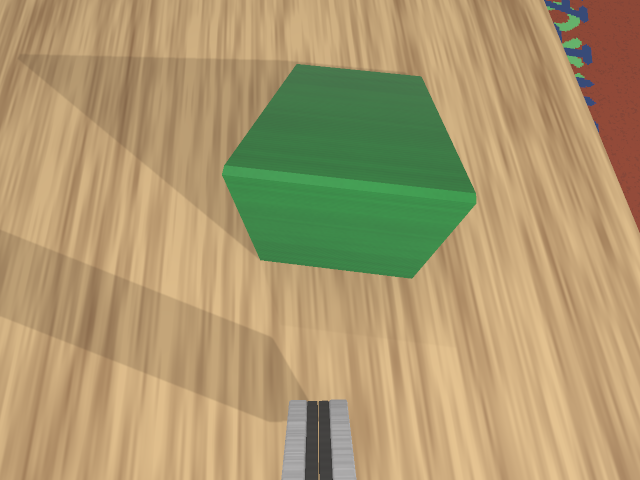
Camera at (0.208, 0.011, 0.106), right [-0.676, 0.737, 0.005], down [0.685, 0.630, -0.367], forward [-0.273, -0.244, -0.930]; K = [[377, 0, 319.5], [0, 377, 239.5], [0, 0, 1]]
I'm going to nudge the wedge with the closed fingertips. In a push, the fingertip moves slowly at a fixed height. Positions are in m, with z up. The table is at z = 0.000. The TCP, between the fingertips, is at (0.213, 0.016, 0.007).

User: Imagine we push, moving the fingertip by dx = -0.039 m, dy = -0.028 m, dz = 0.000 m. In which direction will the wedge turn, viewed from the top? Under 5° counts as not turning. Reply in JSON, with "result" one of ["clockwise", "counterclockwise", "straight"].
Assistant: {"result": "straight"}
